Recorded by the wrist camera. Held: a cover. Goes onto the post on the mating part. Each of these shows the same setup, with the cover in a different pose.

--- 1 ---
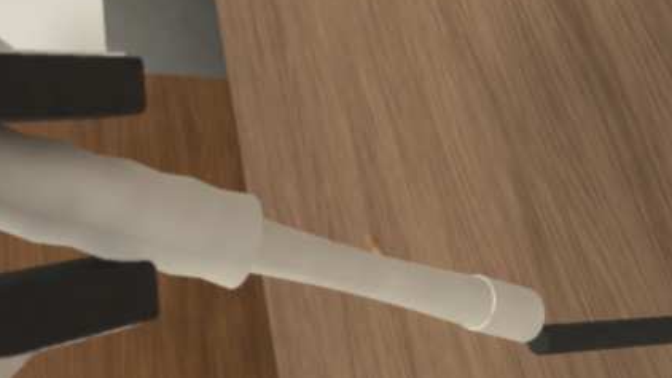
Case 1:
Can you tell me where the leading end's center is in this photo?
[524, 315]

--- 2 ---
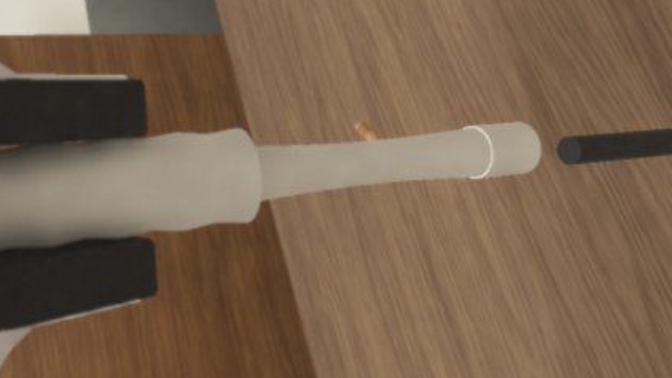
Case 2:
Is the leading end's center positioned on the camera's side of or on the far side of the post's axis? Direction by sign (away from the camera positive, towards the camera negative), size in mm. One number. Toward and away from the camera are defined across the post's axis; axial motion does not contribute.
4.0
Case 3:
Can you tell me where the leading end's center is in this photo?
[521, 147]

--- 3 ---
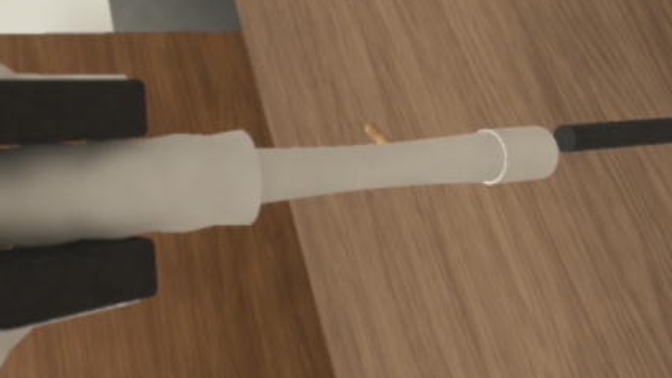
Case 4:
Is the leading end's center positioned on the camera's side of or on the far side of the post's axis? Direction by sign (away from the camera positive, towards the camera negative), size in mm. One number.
-2.9
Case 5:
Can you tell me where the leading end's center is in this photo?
[538, 152]

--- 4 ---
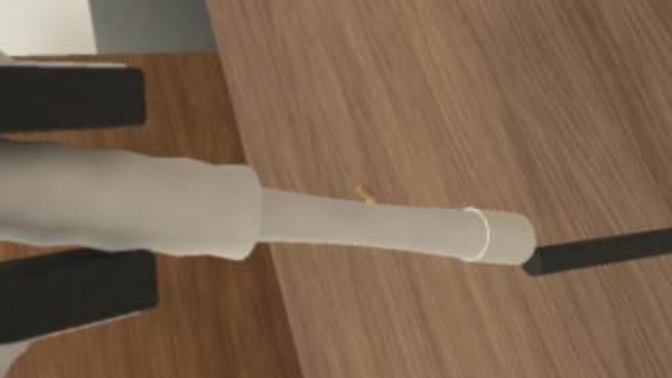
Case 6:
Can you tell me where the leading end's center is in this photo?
[515, 239]

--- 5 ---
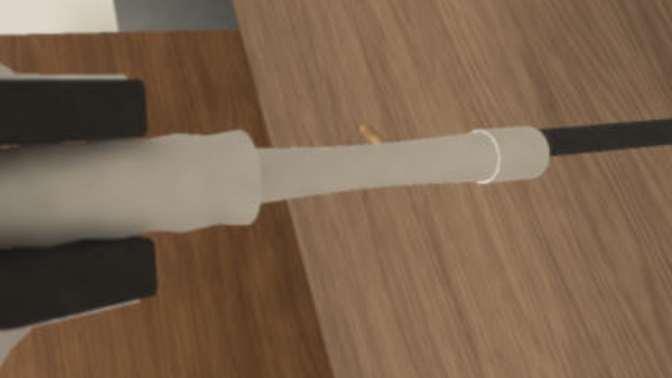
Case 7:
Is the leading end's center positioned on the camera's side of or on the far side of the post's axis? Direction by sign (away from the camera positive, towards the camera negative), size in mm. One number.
0.2
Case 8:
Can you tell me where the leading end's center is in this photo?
[529, 152]

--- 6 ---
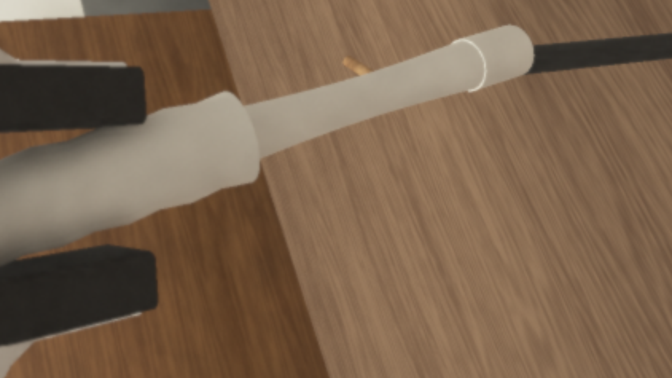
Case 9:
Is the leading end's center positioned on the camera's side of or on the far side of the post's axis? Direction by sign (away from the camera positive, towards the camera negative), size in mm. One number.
0.2
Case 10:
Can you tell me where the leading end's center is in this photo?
[513, 50]

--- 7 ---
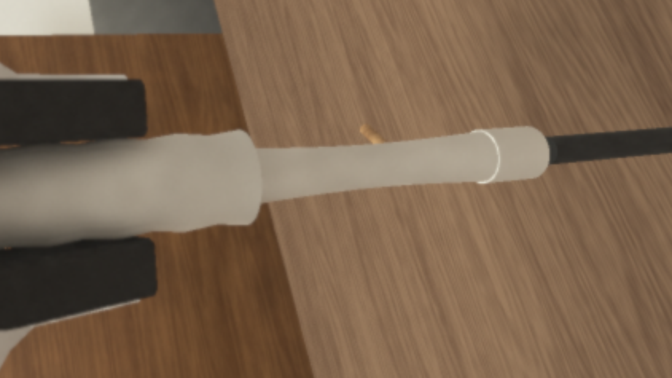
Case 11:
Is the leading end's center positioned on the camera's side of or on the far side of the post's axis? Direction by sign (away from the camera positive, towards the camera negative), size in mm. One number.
0.0
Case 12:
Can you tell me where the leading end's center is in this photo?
[529, 152]

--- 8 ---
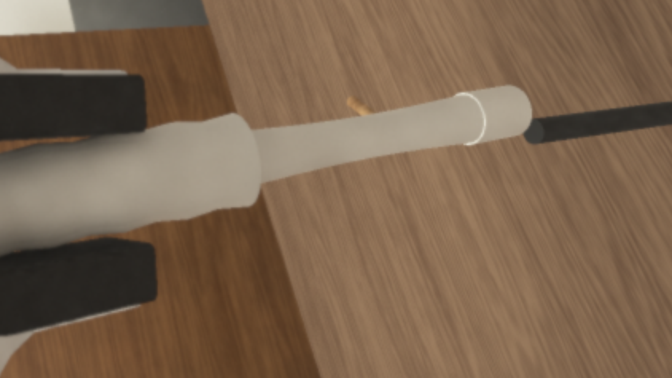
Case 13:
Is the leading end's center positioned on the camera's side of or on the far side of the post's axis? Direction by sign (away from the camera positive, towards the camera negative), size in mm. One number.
-6.6
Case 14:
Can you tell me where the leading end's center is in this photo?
[511, 110]
